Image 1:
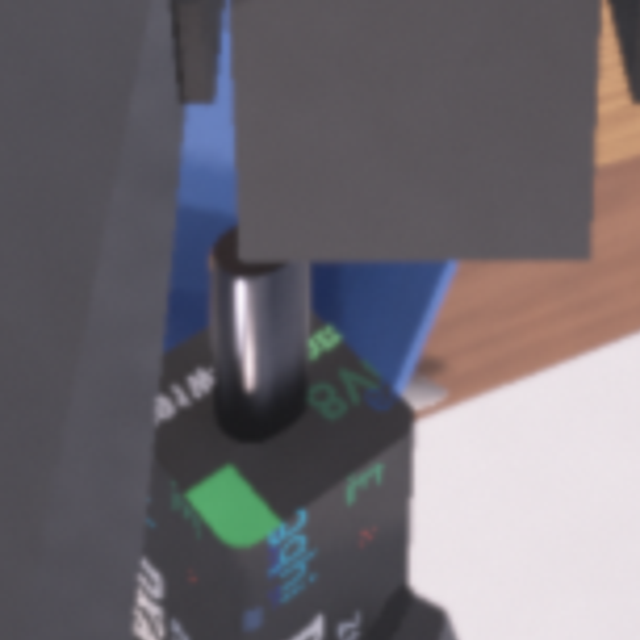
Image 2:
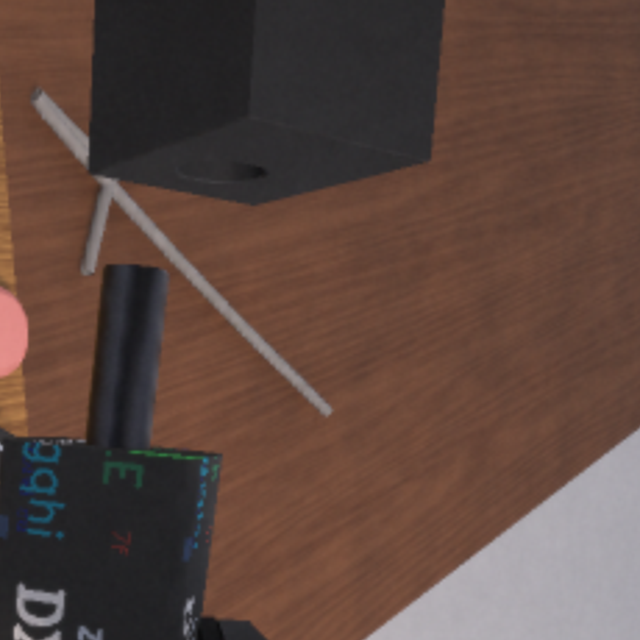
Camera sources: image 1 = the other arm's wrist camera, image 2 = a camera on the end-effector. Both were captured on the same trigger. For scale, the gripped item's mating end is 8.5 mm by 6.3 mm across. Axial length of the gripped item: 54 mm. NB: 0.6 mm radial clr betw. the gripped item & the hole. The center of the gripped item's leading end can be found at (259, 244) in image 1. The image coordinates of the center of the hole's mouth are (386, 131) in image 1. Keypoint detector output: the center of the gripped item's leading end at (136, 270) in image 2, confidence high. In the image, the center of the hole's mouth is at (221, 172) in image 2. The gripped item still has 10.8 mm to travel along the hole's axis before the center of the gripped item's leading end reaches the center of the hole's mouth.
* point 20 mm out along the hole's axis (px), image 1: (388, 338)
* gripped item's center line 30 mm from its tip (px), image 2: (104, 564)
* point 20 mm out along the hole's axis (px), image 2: (209, 369)
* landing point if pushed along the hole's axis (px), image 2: (142, 156)
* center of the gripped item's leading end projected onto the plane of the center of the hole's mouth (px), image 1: (255, 130)
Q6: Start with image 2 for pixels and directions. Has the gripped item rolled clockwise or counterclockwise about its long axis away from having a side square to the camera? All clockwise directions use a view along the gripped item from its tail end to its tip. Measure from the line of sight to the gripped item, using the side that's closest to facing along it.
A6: counterclockwise
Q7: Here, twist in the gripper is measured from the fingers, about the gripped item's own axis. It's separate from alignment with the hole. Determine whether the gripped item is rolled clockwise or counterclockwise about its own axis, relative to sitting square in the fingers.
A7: counterclockwise
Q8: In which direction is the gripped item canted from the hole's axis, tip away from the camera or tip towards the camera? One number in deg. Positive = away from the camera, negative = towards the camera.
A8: -2
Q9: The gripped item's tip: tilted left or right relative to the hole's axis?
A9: right
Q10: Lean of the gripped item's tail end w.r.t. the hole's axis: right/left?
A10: left
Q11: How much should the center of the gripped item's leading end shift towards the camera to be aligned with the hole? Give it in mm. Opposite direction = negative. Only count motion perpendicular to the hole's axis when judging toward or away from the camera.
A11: -6.5
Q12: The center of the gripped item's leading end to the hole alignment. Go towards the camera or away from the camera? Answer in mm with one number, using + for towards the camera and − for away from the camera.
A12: -6.5
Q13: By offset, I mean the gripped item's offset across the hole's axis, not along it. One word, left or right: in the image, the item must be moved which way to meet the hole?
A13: right
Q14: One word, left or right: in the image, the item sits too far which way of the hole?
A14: left
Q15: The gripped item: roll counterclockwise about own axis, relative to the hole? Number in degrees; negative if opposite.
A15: -41
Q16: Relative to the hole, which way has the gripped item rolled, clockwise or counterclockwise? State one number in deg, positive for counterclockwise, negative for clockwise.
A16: -41
